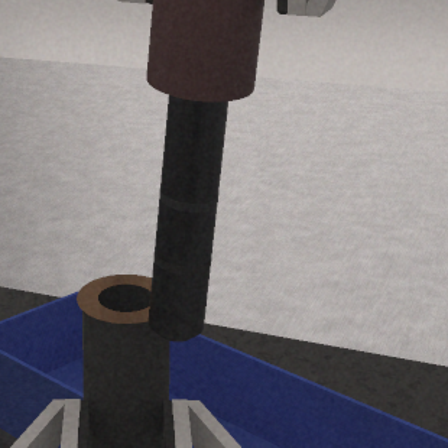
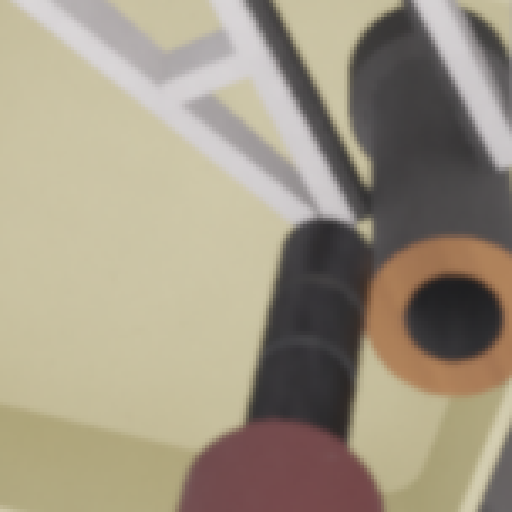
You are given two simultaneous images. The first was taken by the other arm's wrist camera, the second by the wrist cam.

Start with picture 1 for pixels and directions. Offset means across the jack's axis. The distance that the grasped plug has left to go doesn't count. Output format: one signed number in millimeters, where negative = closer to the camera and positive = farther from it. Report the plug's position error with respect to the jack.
-7.8

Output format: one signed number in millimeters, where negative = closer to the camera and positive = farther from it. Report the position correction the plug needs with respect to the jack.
7.8

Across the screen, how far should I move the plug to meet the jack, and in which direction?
5.8 mm to the left

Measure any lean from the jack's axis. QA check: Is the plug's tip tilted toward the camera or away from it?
The tip is tilted 2° away from the camera.

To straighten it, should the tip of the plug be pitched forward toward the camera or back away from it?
The tip should be pitched forward toward the camera.

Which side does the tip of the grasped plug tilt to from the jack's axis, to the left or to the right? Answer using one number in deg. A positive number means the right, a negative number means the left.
-4

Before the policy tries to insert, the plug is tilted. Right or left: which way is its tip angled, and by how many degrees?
Left, 4 degrees
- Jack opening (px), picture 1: [126, 298]
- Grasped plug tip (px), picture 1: [175, 330]
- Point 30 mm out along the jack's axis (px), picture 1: [125, 60]
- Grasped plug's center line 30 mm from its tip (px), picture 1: [200, 82]
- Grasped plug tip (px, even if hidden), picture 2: [328, 252]
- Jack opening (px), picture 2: [454, 317]
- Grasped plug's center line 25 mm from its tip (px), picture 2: [291, 461]
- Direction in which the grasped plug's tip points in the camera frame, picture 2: [0.15, -0.25, 0.96]
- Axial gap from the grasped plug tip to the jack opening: 0.3 mm
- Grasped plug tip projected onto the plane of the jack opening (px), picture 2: [328, 249]
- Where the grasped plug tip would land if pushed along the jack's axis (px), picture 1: [175, 333]

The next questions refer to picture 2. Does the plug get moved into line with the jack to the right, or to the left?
right

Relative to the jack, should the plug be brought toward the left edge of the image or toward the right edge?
It should be brought toward the right edge.
